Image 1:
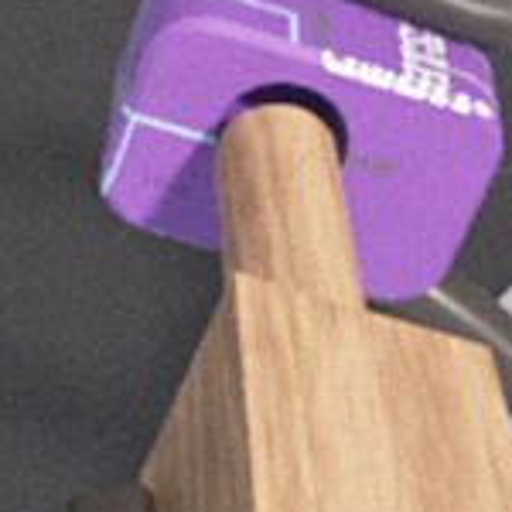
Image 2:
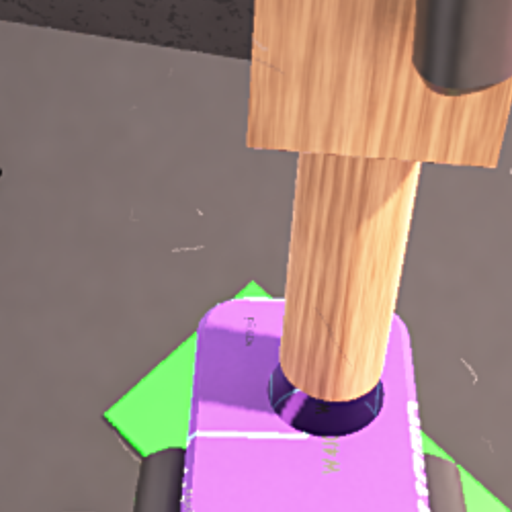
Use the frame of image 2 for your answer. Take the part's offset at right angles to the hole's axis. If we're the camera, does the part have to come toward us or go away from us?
toward us
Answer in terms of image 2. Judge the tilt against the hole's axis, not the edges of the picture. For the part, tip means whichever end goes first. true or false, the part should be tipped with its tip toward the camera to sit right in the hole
true
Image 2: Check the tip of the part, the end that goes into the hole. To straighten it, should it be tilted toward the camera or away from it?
Toward the camera
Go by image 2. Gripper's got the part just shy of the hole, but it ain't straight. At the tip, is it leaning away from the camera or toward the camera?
Away
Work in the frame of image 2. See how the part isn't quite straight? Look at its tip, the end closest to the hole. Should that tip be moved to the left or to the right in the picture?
Right
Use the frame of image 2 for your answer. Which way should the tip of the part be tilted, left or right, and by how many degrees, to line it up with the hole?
Right, 3 degrees
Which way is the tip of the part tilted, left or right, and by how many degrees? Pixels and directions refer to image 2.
Left, 3 degrees
